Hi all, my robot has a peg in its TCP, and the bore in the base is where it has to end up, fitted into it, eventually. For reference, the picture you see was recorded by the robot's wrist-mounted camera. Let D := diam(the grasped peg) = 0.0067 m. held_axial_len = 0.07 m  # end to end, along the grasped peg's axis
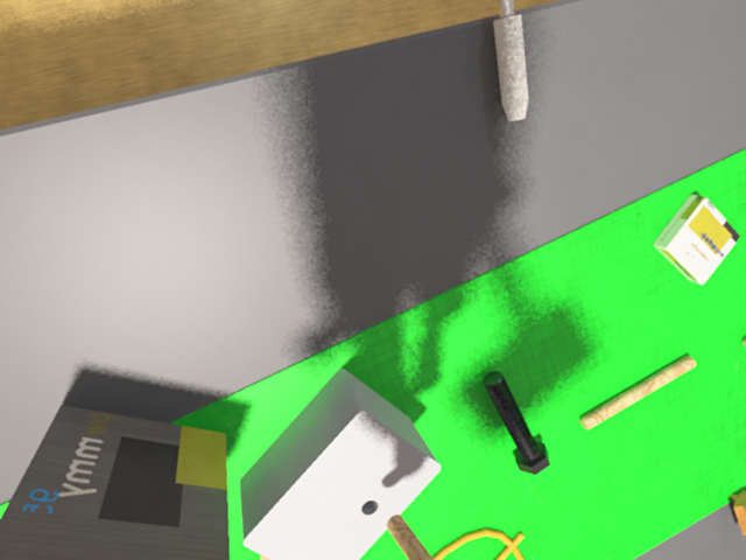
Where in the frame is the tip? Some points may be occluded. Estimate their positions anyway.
(394,521)
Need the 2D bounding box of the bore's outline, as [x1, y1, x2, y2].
[361, 500, 378, 515]
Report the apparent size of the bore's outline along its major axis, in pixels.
18 px
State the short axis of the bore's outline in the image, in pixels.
14 px
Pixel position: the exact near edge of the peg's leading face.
(391,516)
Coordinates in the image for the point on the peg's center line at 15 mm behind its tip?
(413,548)
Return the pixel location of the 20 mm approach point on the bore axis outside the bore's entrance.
(384,545)
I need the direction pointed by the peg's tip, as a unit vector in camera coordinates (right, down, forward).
[-0.39, -0.19, 0.90]
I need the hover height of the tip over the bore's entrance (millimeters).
18.4 mm
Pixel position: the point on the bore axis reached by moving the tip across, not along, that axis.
(383,542)
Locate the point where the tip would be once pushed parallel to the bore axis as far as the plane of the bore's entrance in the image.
(379,488)
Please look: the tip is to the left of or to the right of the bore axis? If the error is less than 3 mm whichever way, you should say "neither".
Right
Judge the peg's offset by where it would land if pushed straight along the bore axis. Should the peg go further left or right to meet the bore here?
left
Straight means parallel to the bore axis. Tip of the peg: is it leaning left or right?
Left.
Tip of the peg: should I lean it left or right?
Right.
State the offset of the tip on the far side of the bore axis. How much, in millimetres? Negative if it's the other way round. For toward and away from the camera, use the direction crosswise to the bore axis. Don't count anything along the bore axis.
-6.6
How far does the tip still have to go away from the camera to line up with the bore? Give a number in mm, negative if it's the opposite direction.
6.6
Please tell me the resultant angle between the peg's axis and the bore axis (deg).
9°
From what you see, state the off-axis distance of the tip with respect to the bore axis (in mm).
9.2 mm
